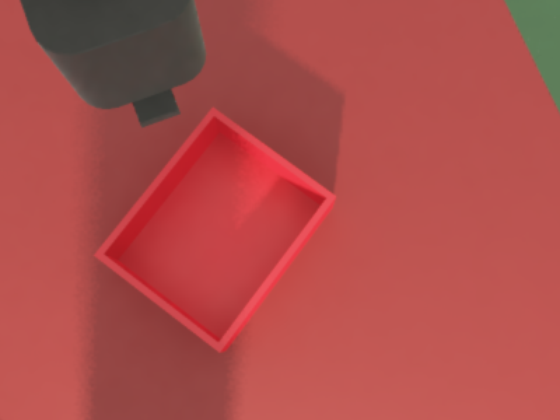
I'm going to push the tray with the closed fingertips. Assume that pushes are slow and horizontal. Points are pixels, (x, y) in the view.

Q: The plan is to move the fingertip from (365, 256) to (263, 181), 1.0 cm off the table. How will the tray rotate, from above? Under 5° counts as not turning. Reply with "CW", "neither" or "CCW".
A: CCW
